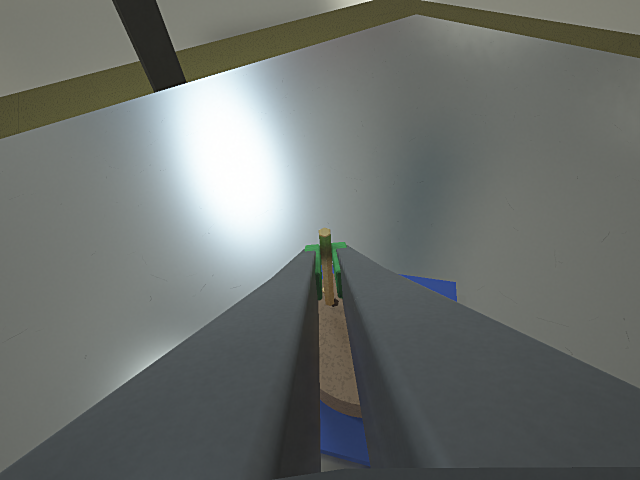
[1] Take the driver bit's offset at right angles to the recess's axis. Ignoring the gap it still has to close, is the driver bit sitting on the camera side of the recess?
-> Yes
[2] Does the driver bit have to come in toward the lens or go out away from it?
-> out
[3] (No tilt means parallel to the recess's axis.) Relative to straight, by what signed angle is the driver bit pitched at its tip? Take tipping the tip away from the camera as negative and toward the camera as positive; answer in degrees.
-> -2°
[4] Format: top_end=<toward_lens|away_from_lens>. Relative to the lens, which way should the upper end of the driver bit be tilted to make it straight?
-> top_end=away_from_lens
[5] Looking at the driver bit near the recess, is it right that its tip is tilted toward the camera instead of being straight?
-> No
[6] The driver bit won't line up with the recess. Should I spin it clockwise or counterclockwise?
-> Spin it 16° clockwise.
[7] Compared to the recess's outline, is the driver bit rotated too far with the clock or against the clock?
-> against
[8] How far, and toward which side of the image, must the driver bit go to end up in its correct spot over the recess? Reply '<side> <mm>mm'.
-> right 2.4mm
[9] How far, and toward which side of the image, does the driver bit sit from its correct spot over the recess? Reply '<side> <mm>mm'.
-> left 2.4mm
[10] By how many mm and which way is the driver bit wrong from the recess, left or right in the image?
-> 2.4 mm left
